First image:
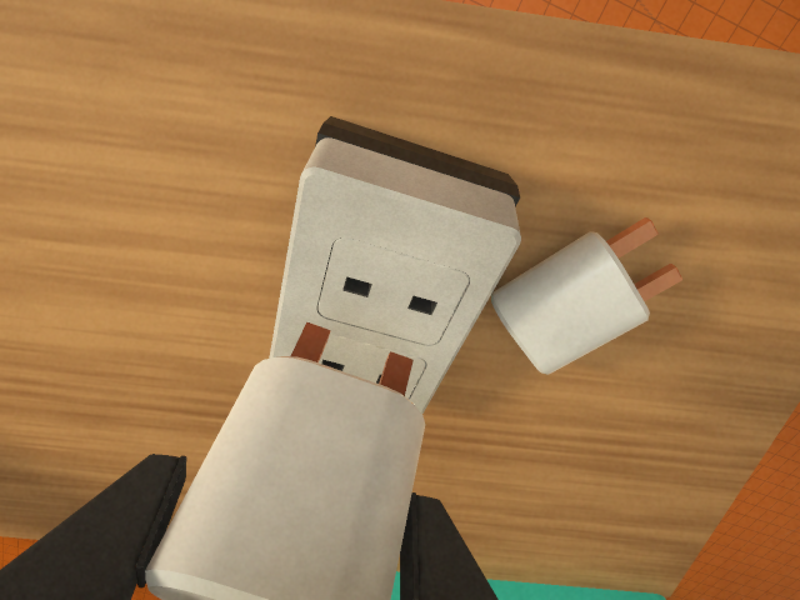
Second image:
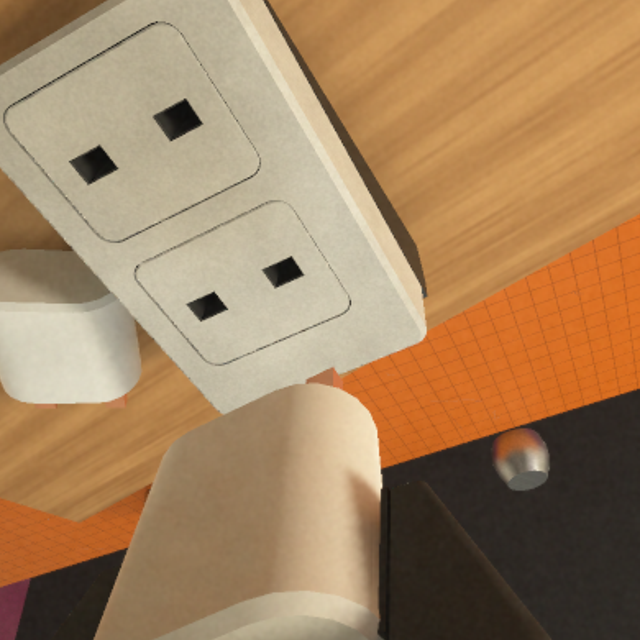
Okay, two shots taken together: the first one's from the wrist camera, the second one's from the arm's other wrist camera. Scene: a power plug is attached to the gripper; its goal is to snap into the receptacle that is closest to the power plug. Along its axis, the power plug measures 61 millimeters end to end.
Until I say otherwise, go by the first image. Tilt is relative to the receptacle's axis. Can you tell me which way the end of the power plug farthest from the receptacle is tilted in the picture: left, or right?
Left

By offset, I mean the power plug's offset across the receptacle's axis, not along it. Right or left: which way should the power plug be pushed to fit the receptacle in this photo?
It should be pushed to the right.

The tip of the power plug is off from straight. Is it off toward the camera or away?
toward

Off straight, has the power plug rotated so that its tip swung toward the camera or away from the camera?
Toward the camera

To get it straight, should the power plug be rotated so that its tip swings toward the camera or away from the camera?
Away from the camera

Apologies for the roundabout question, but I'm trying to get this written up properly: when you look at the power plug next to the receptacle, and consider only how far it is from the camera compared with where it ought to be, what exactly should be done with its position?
Move it farther from the camera

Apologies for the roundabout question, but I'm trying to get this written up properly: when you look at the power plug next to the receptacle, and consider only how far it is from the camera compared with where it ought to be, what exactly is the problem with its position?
It's too close to the camera
